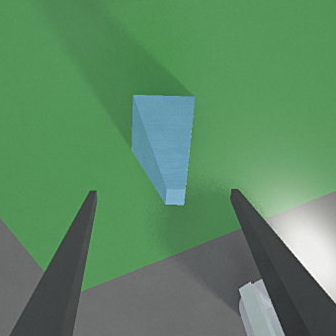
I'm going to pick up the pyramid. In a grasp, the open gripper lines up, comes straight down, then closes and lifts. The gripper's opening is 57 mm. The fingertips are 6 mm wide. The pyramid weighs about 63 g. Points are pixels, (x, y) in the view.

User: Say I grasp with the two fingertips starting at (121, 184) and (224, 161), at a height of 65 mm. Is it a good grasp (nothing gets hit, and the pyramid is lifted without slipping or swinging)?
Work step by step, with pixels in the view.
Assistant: Way in: clear.
The fingers overlap it by 23 mm from their tips.
Width at the pads: 19 mm
Once gripped, the pads press on it about 20° from head-on.
Weight: about 63 g
Center of mass: (165, 140), 1 mm horizontally from the middle of where it's gripped
The pads can hold that.
Answer: Yes.
